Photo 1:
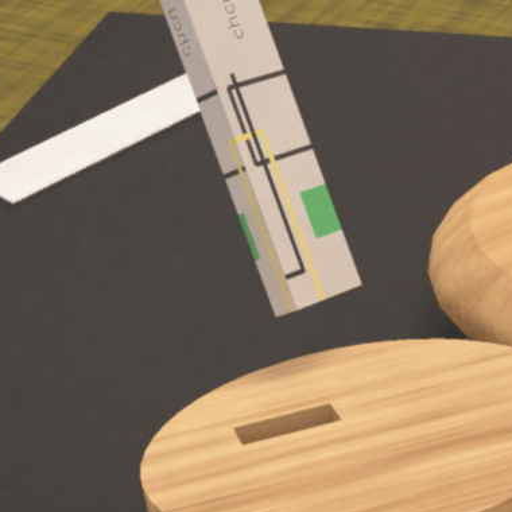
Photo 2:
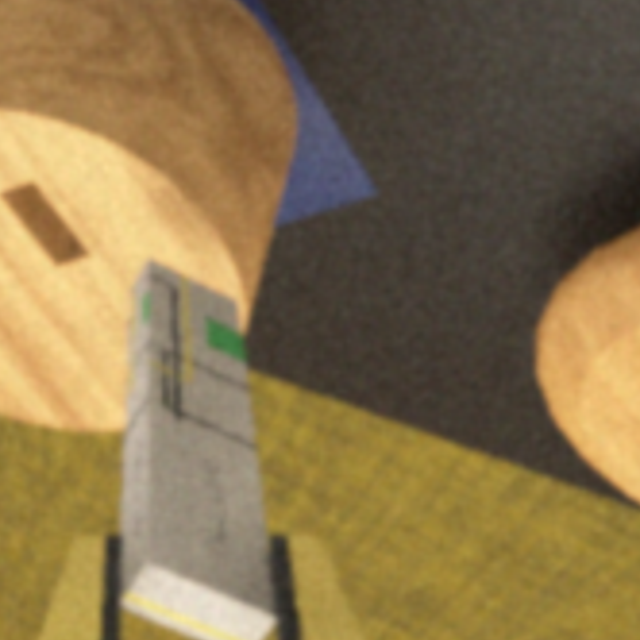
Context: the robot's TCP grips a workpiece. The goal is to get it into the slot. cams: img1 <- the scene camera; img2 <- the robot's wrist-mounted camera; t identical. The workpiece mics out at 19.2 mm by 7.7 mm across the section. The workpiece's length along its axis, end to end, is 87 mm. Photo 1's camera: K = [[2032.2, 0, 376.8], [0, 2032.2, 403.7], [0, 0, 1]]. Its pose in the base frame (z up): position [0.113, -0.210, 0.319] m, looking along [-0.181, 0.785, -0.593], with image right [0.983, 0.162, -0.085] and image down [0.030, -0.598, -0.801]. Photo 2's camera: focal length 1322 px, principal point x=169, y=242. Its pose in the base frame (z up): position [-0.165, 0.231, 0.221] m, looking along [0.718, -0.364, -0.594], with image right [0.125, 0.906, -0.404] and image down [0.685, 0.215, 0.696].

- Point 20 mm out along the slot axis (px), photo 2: x=13, y=292
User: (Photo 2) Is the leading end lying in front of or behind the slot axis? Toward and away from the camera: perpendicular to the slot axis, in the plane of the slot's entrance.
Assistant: In front
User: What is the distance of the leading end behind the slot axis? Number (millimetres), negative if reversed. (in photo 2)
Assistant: -10.3
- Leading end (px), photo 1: x=319, y=300
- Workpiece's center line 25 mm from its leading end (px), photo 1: x=278, y=190
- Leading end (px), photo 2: x=183, y=294
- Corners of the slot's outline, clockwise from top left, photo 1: x=232, y=427, x=330, y=403, x=341, y=420, x=242, y=445
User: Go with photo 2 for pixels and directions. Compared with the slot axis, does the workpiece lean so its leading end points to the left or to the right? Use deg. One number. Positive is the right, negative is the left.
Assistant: -8
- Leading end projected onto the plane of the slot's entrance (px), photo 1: x=329, y=359
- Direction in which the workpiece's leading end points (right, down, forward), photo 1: [0.34, 0.94, 0.09]
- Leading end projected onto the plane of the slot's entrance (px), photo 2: x=199, y=246
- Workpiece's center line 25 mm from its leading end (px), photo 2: x=186, y=363
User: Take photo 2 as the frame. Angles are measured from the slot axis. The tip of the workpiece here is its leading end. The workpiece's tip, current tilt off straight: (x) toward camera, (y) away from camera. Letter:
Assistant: y
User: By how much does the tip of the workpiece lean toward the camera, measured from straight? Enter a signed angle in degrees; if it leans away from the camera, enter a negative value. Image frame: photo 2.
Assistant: -20°
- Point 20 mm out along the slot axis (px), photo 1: x=270, y=334
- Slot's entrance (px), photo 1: x=286, y=424
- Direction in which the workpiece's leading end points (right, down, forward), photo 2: [-0.01, -0.44, 0.90]
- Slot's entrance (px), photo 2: x=45, y=225
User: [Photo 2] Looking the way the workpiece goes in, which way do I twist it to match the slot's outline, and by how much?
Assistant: Clockwise, 31°
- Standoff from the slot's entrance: 13.9 mm
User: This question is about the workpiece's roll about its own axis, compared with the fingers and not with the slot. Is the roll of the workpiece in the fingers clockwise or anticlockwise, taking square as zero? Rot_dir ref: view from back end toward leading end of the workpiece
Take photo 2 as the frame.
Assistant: Clockwise
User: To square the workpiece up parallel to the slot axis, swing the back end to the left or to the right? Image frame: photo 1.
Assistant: Right
